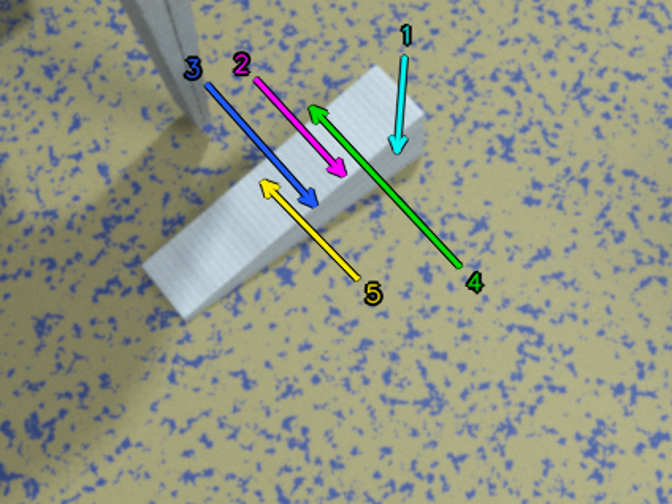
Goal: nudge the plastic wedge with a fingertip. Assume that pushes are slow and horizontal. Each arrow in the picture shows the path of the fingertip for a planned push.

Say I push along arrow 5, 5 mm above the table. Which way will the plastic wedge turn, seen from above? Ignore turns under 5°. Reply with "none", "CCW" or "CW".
CW
